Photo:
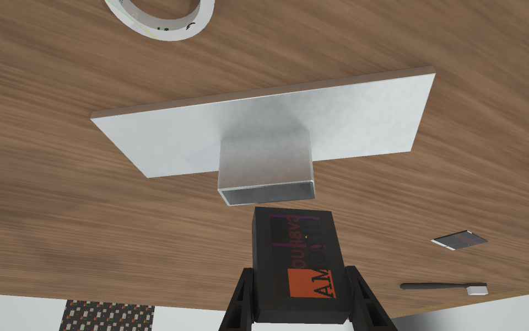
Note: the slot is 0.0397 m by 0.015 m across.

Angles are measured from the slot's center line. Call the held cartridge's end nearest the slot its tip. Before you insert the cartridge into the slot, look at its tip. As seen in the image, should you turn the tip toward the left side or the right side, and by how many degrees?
The right side, 3 degrees

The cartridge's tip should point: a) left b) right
b

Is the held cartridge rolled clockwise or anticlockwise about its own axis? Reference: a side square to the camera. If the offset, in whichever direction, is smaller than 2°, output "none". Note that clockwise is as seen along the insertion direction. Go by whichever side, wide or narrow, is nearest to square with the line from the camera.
Clockwise

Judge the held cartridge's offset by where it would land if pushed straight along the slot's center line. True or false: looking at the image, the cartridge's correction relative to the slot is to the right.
False

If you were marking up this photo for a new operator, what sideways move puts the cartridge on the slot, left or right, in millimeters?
Left, 10.8 mm

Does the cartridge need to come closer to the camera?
Yes.

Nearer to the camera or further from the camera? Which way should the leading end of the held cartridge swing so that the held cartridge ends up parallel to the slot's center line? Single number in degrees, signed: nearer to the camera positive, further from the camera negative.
16

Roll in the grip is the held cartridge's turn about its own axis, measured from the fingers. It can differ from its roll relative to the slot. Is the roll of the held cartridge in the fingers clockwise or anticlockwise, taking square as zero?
Clockwise

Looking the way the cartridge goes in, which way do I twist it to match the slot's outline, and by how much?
Counterclockwise, 19°

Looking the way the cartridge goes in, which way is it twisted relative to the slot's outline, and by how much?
Clockwise, 19°

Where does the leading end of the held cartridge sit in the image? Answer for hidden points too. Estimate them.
[290, 216]

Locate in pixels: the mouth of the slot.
[267, 194]

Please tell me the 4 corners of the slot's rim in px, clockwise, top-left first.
[221, 191], [309, 182], [312, 197], [230, 204]

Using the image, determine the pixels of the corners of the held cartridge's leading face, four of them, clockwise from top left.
[256, 206], [328, 210], [322, 225], [253, 221]

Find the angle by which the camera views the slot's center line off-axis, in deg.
64

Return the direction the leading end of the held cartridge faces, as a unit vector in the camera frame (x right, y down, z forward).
[-0.05, -0.68, 0.73]

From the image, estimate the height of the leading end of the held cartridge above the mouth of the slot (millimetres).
1.8

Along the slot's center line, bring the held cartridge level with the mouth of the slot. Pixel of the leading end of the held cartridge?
[290, 212]

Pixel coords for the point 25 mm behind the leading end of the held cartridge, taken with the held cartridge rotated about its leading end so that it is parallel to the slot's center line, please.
[293, 265]

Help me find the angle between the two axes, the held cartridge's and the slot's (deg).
16
